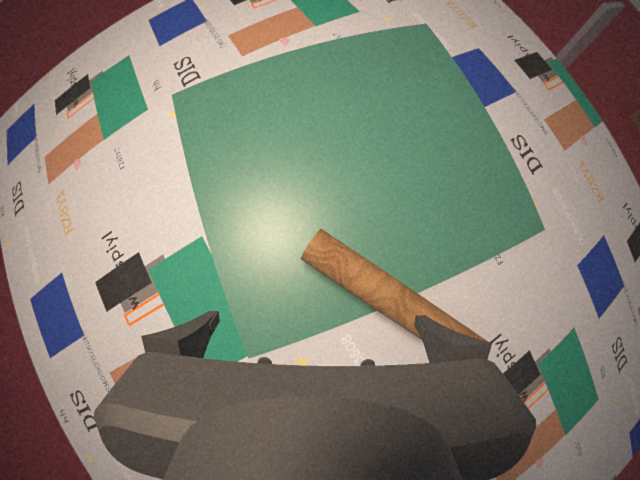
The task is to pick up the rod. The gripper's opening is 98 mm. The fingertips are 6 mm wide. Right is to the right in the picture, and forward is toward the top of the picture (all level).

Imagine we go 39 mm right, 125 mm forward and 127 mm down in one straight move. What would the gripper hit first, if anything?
Nothing
